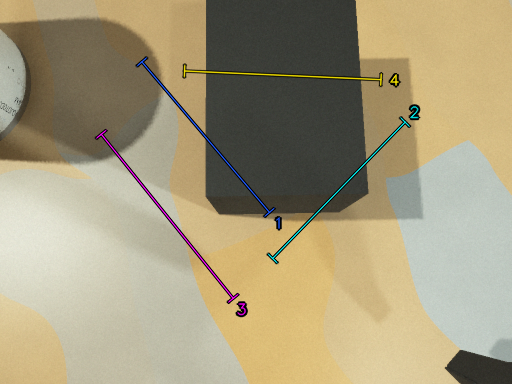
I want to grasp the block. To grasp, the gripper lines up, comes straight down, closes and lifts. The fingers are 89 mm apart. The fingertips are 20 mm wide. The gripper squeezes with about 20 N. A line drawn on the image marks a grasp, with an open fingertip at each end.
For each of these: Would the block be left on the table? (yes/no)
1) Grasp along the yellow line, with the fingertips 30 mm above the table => no
